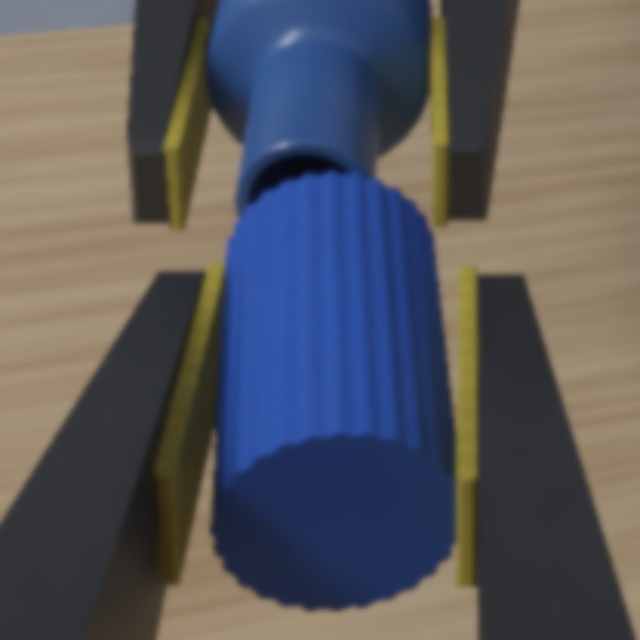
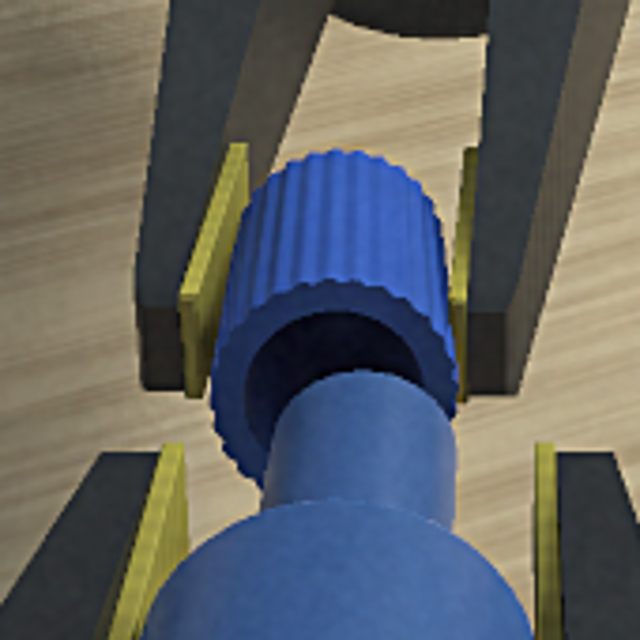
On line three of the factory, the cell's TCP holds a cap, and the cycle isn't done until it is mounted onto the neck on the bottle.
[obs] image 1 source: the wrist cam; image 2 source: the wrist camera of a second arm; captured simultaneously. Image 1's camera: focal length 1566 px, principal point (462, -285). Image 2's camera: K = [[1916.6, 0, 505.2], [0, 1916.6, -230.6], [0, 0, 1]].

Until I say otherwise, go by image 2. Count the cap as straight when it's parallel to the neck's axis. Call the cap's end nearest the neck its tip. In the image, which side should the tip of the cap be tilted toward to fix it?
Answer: Left

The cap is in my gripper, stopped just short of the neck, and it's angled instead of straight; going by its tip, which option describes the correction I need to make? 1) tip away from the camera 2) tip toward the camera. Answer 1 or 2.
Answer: 1

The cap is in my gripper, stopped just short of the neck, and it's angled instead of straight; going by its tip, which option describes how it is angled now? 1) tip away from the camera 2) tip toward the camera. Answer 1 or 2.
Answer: 2

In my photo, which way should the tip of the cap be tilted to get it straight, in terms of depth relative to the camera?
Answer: Away from the camera

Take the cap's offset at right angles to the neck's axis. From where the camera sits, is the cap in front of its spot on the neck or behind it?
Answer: behind

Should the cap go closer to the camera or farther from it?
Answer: Closer

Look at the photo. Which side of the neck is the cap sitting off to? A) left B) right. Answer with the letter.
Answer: A
